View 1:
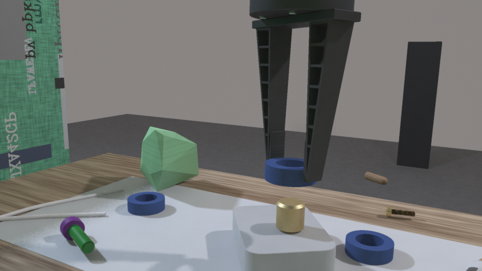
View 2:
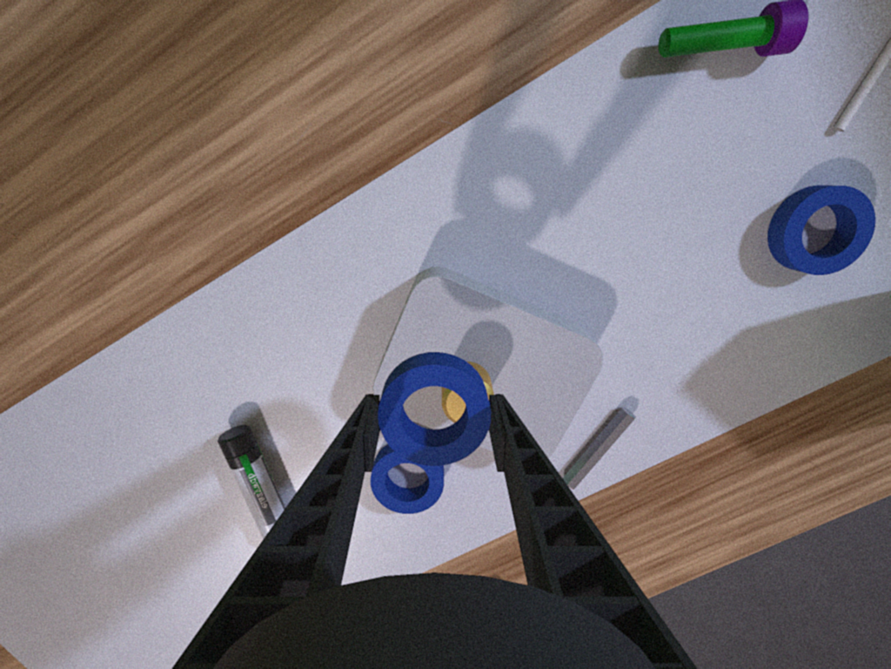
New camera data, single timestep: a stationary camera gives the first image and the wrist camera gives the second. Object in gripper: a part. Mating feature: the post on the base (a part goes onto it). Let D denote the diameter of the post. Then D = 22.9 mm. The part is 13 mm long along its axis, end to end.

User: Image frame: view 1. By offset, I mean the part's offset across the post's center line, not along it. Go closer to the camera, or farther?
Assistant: Farther.
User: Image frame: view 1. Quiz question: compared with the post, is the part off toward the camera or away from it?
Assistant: Toward it
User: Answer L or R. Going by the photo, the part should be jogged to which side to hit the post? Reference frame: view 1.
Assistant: R
